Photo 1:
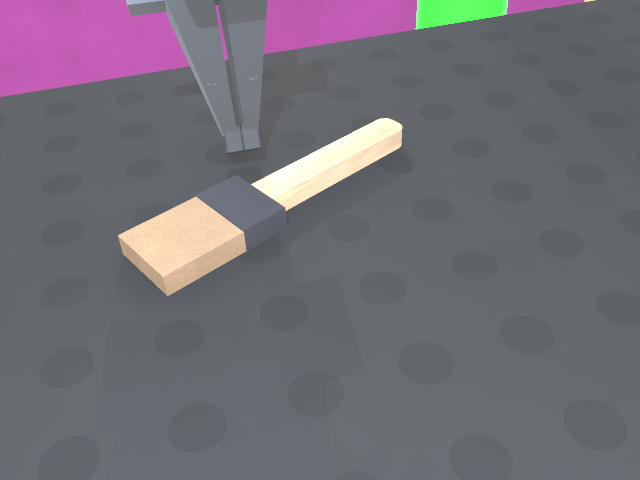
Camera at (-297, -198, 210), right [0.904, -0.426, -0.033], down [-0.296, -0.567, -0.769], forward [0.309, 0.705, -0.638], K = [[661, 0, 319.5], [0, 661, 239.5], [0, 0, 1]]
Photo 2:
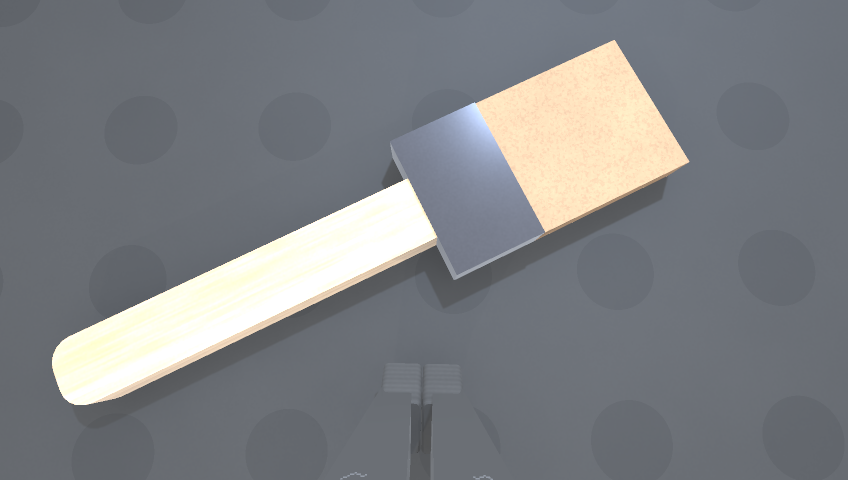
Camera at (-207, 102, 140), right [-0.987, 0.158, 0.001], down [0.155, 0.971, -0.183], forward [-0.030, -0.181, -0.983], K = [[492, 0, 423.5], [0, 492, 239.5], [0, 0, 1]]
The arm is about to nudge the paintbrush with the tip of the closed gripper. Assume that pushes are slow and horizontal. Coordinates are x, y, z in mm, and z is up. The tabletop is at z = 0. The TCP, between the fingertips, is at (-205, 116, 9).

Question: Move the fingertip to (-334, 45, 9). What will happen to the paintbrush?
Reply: It slides along with almost no turn.

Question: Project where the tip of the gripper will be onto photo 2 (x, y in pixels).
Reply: (823, 63)
